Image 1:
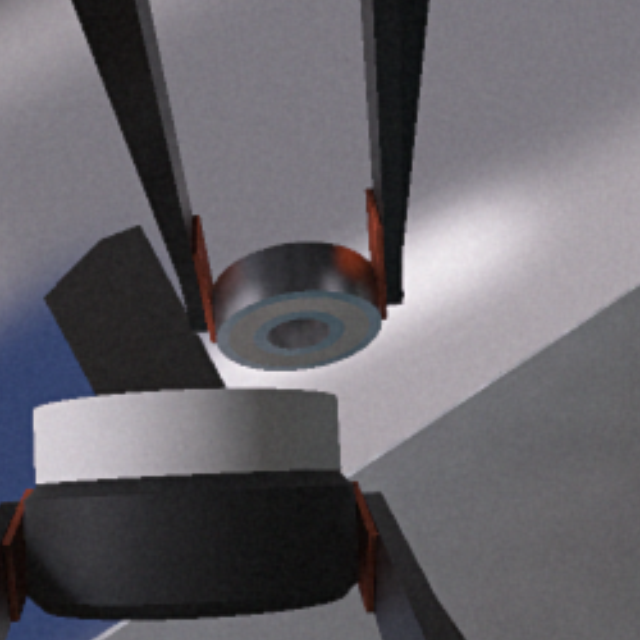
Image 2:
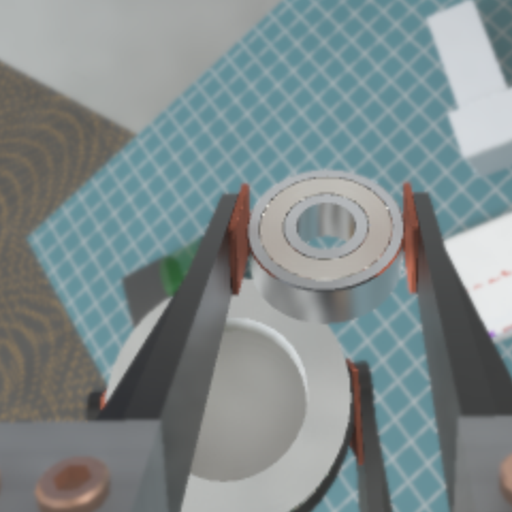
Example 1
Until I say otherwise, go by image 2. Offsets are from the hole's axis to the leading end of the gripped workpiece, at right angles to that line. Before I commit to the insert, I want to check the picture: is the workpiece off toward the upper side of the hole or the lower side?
It's off toward the upper side in the picture.
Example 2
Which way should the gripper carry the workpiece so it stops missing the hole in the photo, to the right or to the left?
It should carry it to the left.
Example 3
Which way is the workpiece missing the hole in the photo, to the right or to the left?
It's missing it to the right.
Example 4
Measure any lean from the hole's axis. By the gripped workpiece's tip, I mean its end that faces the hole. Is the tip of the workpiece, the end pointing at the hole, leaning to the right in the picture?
Yes
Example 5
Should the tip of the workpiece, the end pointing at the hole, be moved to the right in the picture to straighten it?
No
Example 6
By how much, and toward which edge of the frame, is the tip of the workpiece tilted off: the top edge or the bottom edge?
19° toward the bottom edge
